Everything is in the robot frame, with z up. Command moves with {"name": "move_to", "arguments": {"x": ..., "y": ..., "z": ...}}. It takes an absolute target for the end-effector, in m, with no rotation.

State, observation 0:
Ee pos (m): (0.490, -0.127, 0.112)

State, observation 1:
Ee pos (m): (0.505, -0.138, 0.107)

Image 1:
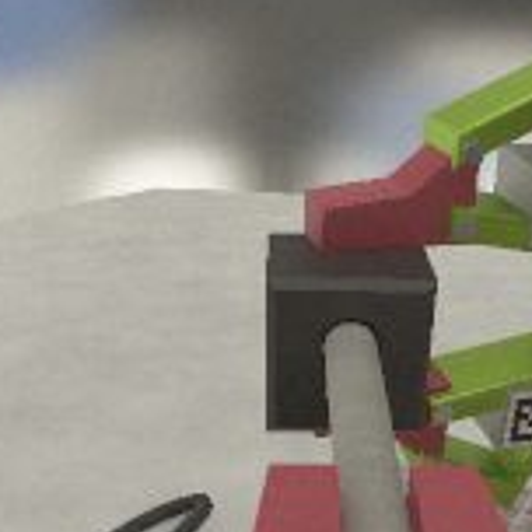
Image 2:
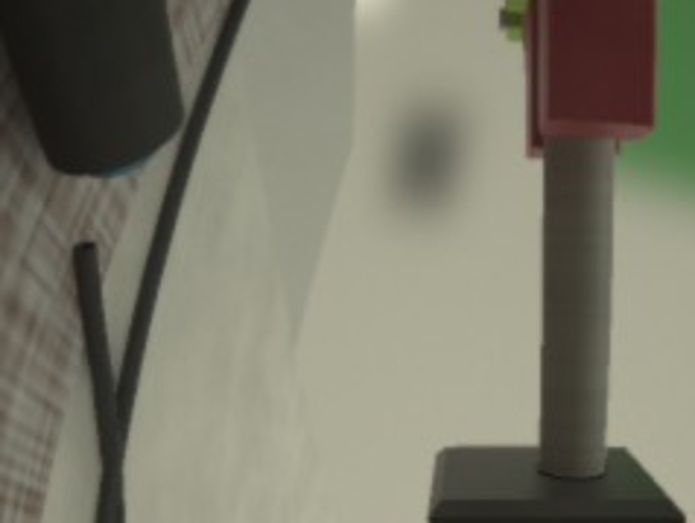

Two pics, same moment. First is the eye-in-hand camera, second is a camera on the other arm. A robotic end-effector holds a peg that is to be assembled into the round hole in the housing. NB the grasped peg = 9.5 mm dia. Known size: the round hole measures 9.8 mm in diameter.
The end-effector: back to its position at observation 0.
{"name": "move_to", "arguments": {"x": 0.490, "y": -0.127, "z": 0.112}}
